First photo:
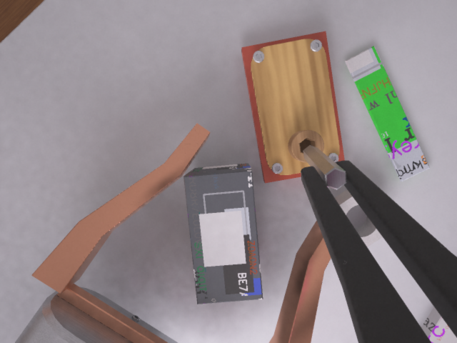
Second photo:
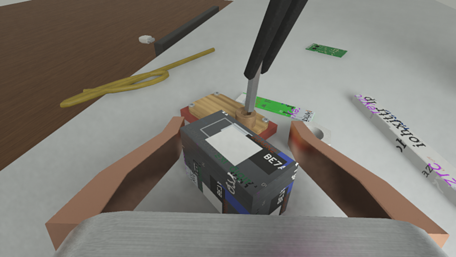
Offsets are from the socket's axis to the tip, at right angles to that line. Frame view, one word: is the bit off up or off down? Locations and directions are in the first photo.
down

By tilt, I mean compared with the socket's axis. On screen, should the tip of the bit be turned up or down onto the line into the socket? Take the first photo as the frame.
down

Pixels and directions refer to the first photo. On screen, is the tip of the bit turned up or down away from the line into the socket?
up

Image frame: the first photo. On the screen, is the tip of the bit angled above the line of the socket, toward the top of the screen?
Yes

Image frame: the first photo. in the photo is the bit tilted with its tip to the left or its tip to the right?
right
